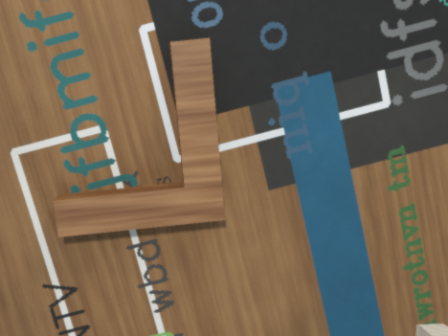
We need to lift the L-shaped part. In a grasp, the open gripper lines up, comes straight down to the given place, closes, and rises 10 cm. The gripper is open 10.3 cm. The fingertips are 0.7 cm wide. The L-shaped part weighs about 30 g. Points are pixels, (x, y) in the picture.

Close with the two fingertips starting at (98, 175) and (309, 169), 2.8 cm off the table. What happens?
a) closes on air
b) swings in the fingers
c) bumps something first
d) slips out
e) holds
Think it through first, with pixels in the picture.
Way in: clear.
Between the pads: nothing. They close 1.1 cm short of it.
Answer: a
